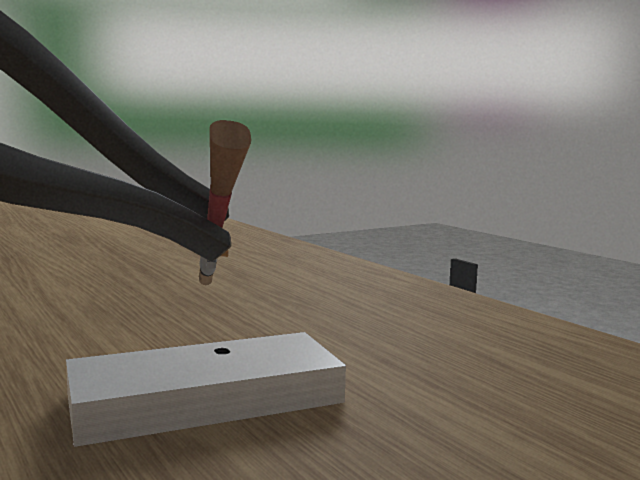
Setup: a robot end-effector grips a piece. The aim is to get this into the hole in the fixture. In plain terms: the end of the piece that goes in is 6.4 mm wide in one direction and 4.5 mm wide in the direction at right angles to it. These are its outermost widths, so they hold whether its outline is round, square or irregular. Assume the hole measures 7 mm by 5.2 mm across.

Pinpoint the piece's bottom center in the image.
x=205, y=278

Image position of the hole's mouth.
x=222, y=351

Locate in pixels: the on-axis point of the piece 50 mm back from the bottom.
x=224, y=166

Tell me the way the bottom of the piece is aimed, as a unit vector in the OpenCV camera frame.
[-0.23, 0.71, 0.67]

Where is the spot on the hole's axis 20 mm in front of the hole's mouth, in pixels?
x=221, y=294

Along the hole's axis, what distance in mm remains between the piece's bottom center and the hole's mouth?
24 mm

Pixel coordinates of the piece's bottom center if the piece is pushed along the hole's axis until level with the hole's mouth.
x=205, y=343

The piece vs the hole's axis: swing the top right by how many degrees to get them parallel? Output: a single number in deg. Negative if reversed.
-7

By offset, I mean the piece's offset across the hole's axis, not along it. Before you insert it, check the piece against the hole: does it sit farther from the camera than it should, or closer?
Farther

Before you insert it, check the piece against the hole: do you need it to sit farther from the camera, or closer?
Closer

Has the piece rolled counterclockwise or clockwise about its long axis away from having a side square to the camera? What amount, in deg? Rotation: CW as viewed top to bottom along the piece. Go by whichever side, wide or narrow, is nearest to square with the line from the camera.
Counterclockwise, 9°

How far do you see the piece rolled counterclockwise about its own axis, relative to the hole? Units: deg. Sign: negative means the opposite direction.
-10

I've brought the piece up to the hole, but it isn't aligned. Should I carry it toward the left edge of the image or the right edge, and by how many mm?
The right edge, 6 mm

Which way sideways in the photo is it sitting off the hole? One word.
left

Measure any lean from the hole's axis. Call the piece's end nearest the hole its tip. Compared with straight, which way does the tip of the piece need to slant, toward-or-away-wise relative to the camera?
Toward the camera

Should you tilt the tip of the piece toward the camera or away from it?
toward
